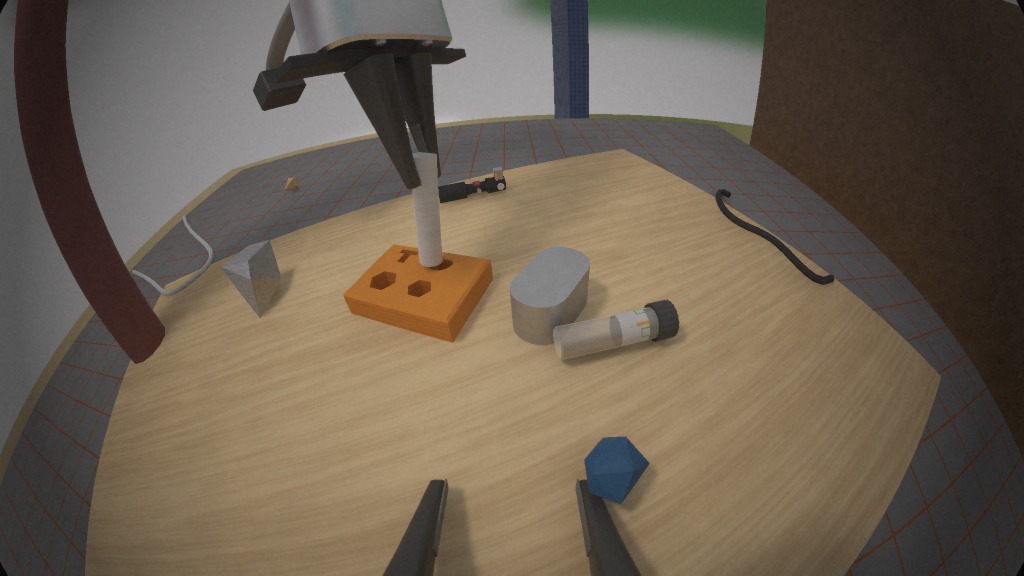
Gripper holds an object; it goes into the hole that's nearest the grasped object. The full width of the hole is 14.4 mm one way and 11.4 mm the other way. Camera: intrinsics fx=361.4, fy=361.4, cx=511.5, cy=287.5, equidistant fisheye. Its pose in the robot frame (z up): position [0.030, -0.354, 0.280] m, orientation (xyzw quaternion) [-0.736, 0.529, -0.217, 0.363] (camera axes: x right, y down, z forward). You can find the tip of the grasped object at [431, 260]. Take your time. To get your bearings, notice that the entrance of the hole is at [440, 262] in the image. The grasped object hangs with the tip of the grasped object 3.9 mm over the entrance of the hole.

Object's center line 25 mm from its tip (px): [427, 222]
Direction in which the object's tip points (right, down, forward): [-0.03, 0.82, 0.57]
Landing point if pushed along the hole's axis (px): [432, 265]
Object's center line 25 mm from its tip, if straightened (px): [422, 224]
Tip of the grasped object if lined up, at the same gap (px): [439, 257]
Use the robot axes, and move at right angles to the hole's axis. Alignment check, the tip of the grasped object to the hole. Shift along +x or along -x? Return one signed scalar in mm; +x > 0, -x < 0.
5
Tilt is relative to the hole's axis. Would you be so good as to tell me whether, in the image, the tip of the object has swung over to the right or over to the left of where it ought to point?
It has swung 7° over to the left.
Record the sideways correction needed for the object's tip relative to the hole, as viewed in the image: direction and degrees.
Right, 7°
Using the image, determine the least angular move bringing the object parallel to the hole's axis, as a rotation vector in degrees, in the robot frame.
[-4, -7, 0]
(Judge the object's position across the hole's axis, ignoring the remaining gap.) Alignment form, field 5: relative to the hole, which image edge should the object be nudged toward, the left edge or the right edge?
Right edge
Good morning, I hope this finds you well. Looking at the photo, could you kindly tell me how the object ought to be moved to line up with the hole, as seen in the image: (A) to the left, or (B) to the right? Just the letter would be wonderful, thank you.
B
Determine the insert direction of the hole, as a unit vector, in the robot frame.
[0.00, 0.00, -1.00]
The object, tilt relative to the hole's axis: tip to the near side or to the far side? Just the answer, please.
Near side
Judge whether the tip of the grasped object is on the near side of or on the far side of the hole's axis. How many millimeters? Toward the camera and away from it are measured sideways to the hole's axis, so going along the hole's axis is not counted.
1 mm to the near side
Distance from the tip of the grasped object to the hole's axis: 6 mm
